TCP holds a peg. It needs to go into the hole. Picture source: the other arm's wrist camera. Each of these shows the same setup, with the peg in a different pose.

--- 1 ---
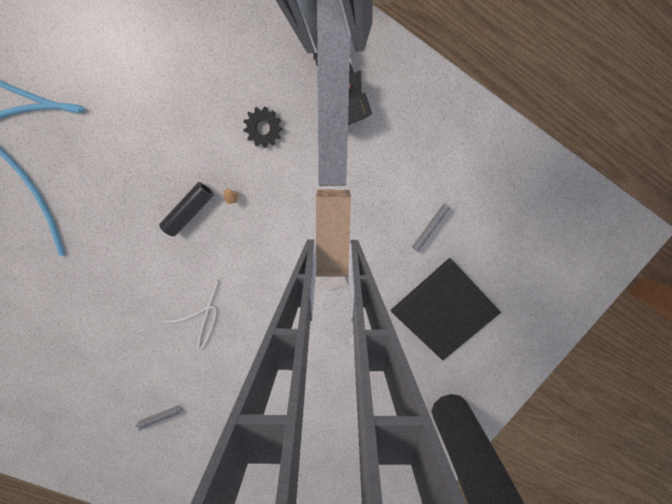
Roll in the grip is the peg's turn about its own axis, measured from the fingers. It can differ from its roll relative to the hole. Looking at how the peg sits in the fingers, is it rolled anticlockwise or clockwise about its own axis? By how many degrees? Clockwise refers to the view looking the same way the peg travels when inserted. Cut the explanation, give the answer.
anticlockwise, 23°

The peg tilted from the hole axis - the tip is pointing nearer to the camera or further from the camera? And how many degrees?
0°
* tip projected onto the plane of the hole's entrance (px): (331, 199)
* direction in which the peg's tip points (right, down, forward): [-0.01, 0.92, 0.38]

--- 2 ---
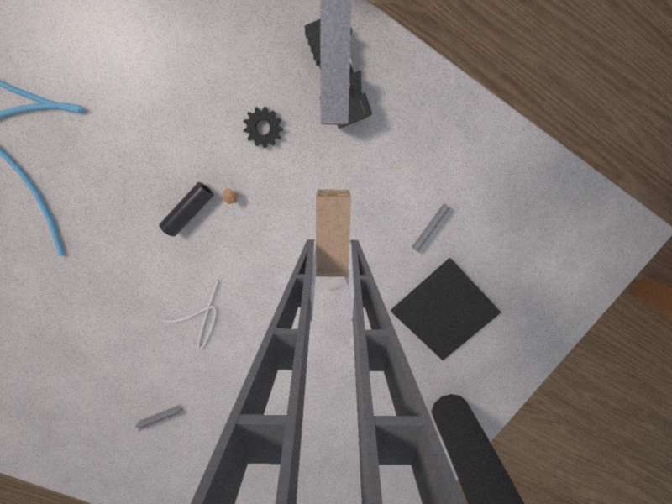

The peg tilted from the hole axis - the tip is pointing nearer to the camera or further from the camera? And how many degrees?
0°
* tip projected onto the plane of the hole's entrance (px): (333, 193)
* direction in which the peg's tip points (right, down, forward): [-0.02, 0.93, 0.38]

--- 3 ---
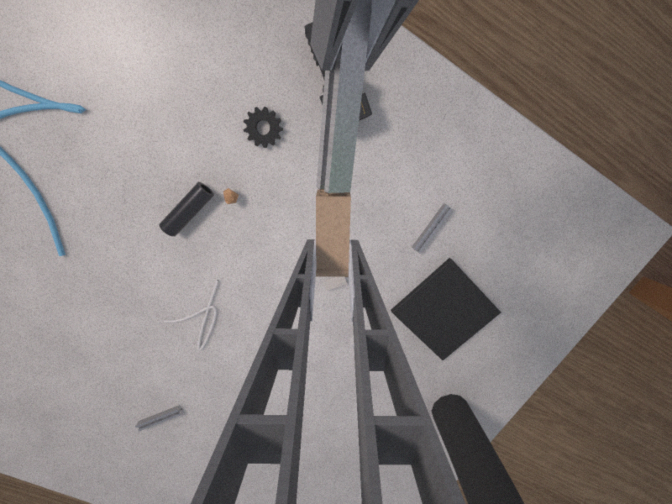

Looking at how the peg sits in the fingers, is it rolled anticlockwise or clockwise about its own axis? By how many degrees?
anticlockwise, 2°

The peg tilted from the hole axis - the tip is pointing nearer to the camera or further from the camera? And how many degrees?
0°
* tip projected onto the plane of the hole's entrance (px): (332, 194)
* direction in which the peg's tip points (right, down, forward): [-0.10, 0.92, 0.38]

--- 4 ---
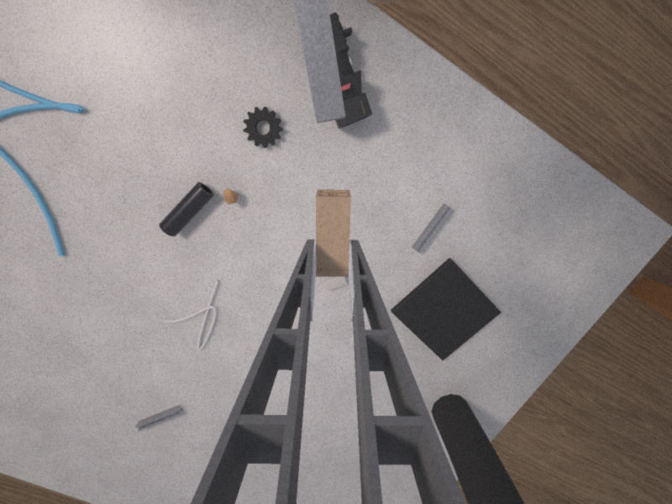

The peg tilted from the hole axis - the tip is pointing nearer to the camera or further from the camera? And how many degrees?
0°
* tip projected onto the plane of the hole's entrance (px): (330, 197)
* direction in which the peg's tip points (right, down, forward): [0.17, 0.91, 0.38]

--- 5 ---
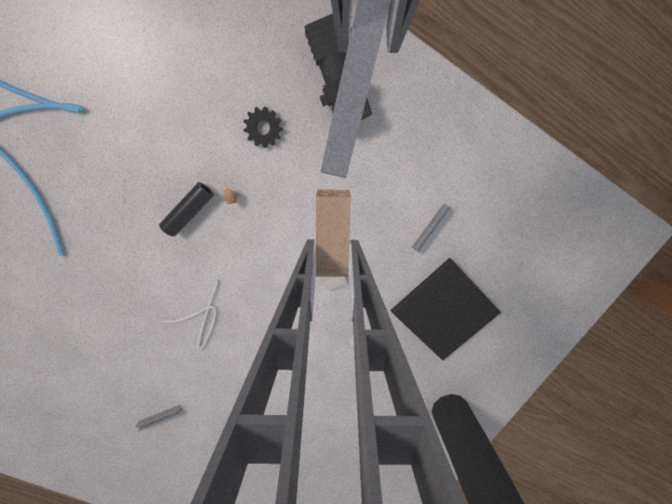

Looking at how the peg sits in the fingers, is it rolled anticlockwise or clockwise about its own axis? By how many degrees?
0°

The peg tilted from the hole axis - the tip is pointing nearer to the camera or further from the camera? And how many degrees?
0°
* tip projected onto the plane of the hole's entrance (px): (332, 195)
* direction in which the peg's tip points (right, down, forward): [-0.24, 0.90, 0.36]

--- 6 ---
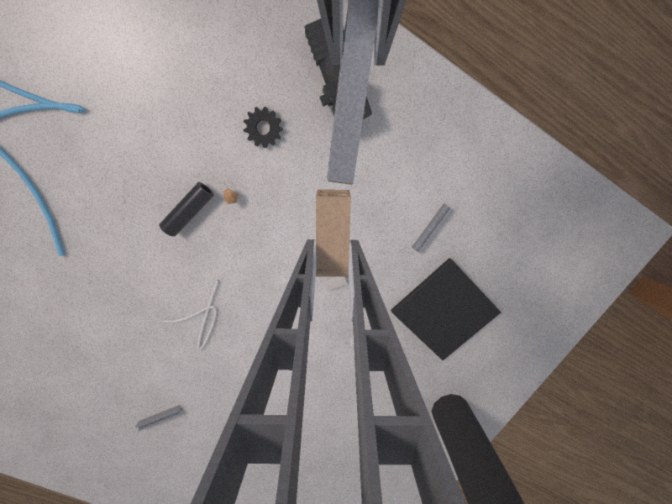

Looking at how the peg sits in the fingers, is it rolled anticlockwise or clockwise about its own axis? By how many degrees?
anticlockwise, 6°

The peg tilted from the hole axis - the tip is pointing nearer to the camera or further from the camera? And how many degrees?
nearer, 4°
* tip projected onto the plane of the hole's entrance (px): (339, 193)
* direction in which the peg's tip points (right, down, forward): [-0.13, 0.94, 0.31]

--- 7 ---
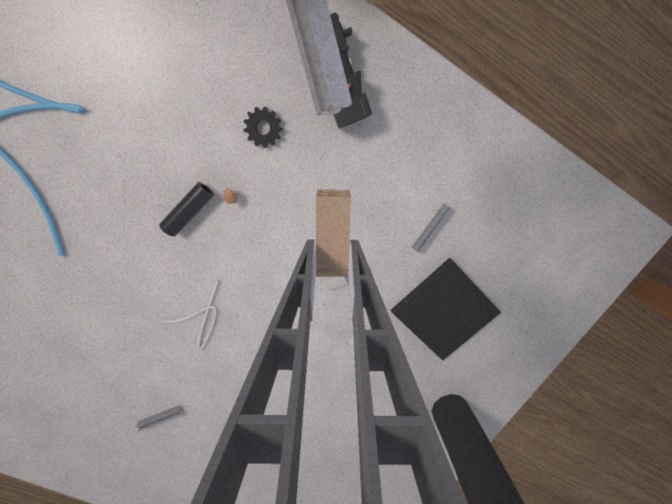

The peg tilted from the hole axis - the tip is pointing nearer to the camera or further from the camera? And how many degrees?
nearer, 12°
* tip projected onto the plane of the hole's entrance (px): (333, 191)
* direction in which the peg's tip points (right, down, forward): [0.26, 0.95, 0.17]

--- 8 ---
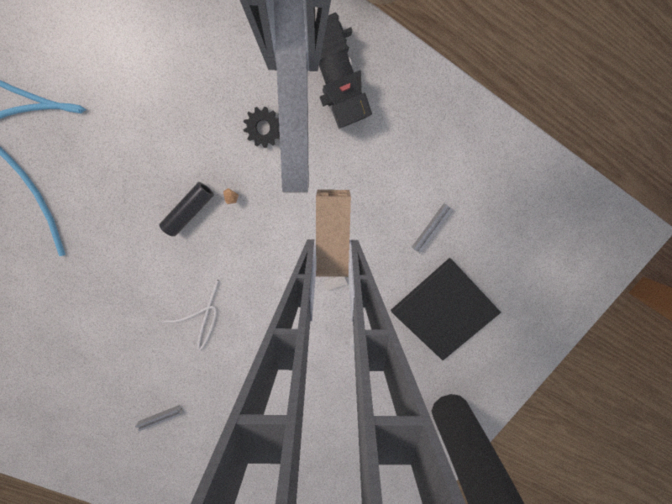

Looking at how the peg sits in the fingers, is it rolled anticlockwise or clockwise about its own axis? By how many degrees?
0°

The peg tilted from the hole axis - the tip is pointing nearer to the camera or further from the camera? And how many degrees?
further, 2°
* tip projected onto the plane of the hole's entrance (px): (296, 193)
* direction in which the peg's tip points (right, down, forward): [-0.02, 0.91, 0.41]
